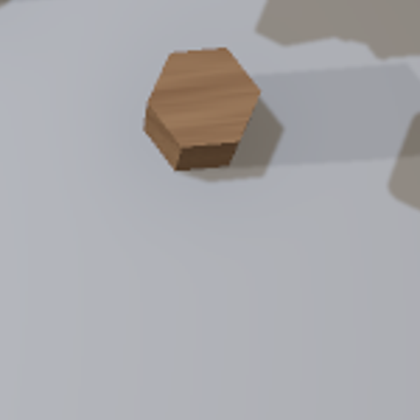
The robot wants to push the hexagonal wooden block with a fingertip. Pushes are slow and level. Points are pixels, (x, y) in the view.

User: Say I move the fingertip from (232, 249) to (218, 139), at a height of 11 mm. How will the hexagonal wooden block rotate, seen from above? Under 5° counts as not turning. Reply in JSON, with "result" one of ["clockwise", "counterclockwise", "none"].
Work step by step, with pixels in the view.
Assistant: In the view, it goes mostly up.
The center of mass is at (200, 111). Projected to the push's height, it's at (198, 115).
The push's line passes right of the center of mass.
Pushing up, right of the center of mass, turns it counterclockwise.
Answer: {"result": "counterclockwise"}
